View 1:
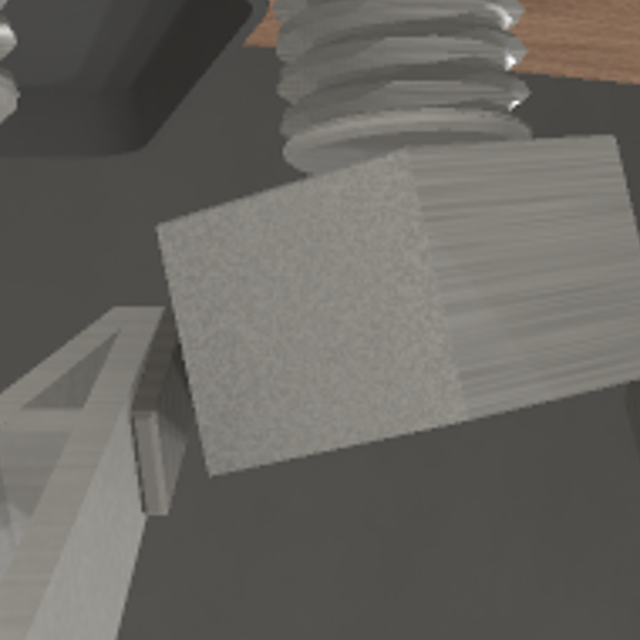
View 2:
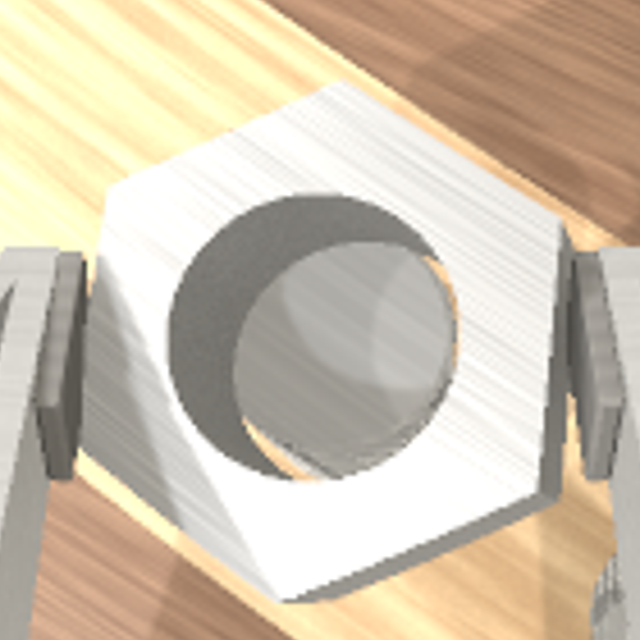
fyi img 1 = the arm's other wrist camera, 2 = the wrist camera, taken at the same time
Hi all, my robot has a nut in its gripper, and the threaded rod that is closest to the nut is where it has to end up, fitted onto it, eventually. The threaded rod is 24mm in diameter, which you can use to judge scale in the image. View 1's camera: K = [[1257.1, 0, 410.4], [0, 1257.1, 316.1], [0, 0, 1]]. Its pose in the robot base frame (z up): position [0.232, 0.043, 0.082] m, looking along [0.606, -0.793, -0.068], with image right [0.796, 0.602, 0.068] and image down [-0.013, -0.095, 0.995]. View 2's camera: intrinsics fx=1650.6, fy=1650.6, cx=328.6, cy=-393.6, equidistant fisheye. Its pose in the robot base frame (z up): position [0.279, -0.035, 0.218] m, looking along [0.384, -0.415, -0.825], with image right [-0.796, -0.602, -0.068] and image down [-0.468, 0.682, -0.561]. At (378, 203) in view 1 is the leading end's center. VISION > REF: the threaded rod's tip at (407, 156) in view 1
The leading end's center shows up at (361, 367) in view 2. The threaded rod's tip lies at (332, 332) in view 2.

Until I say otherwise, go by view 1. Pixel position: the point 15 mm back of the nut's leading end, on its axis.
(414, 365)

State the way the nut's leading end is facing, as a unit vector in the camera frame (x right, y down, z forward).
[-0.22, -0.97, 0.07]

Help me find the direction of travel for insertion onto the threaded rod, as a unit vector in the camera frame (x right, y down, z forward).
[-0.07, -1.00, 0.07]

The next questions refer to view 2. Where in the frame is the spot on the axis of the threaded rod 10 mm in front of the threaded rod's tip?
(325, 315)

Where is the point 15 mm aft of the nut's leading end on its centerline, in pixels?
(325, 345)

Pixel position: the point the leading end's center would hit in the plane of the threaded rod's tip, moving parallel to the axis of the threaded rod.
(364, 374)

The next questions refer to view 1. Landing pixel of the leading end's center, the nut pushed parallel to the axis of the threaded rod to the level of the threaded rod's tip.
(374, 149)

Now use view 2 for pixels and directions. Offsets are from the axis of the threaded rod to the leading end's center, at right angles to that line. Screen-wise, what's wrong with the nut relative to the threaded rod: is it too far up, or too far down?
It's too far down on the screen.

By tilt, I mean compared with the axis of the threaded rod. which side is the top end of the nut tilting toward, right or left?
left

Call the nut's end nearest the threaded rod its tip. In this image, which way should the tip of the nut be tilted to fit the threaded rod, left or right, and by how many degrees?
Left, 9 degrees

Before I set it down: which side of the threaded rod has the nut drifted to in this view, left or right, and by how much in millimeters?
Right, 3.0 millimeters

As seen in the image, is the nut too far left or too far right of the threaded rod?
Too far right

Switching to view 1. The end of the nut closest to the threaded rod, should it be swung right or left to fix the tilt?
It should be swung right.

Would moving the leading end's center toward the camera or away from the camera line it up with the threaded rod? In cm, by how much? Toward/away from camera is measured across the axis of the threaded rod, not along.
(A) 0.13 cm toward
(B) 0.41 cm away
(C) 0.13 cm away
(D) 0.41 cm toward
B

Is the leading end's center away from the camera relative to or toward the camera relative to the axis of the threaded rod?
toward
